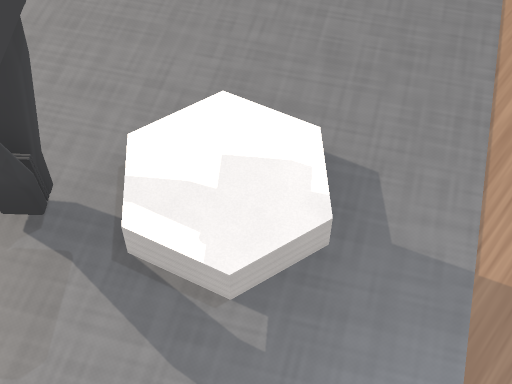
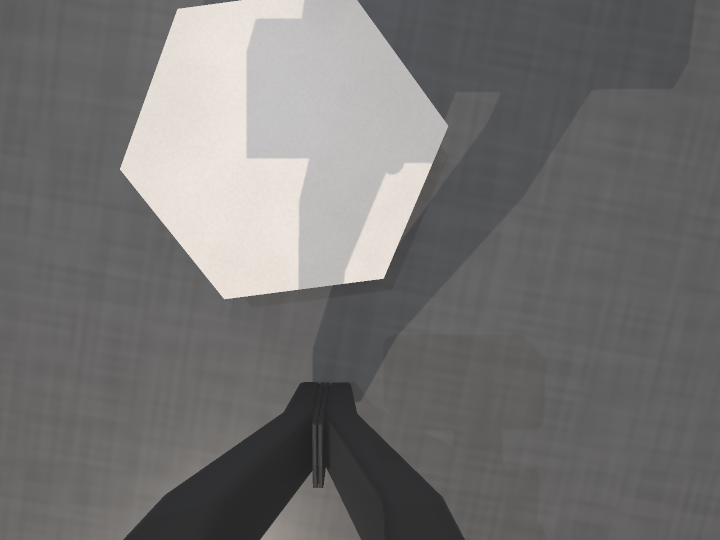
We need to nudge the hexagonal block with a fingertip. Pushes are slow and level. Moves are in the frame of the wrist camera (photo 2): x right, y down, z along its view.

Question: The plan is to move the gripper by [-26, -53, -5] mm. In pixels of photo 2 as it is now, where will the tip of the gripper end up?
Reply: [237, 236]

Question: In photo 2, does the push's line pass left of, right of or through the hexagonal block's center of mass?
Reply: Left of it

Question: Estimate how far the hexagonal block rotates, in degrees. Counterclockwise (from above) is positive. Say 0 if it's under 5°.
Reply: -19
